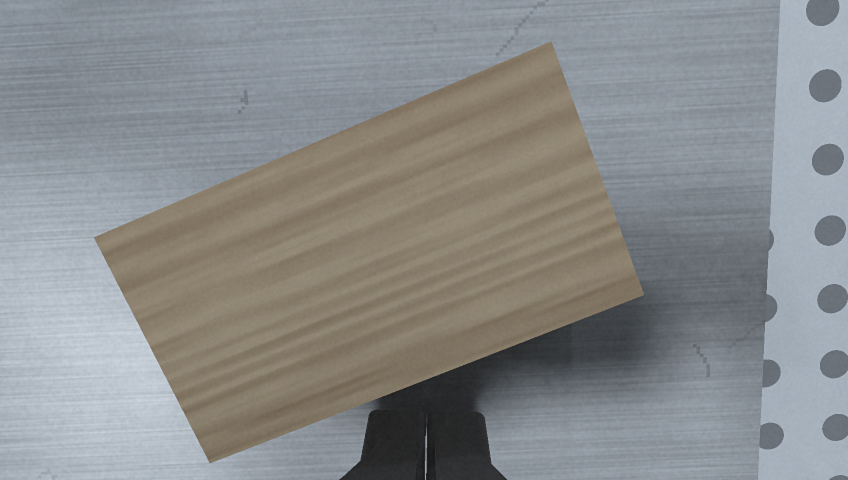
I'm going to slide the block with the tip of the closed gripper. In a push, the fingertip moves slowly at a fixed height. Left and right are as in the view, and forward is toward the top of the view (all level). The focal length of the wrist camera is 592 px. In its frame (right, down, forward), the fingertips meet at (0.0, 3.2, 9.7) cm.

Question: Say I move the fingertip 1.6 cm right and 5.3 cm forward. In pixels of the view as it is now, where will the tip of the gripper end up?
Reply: (536, 101)

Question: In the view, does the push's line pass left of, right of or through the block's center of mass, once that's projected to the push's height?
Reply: Right of it

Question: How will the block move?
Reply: It slides, and turns counterclockwise by about 25° (seen from above).

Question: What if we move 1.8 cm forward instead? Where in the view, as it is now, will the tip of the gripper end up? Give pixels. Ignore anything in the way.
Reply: (426, 331)
